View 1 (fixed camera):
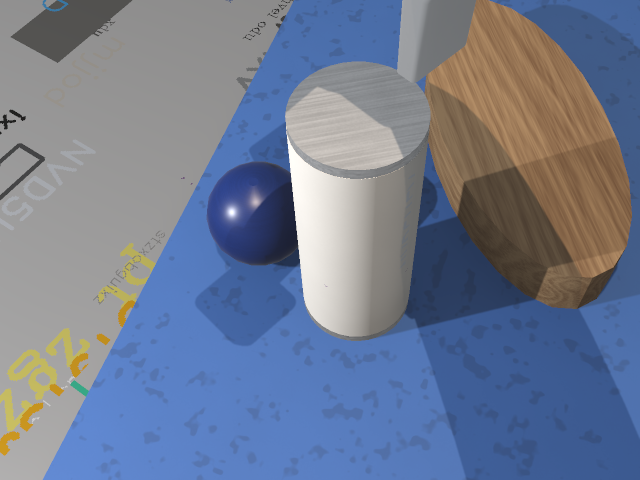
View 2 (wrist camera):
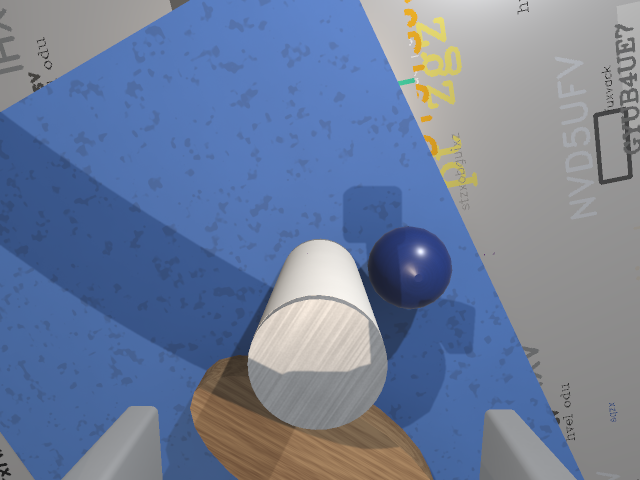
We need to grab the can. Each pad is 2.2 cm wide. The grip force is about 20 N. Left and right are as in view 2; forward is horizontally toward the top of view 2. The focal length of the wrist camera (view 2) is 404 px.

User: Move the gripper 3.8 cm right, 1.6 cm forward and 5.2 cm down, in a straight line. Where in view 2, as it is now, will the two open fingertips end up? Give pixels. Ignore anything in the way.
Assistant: (326, 305) and (536, 307)

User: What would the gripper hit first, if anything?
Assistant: Nothing

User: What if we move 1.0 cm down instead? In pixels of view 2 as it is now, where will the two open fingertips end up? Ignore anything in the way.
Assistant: (176, 423) and (465, 426)

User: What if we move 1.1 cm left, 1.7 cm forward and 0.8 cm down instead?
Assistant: (125, 363) and (428, 366)

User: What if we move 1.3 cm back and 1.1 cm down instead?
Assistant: (180, 466) and (461, 469)
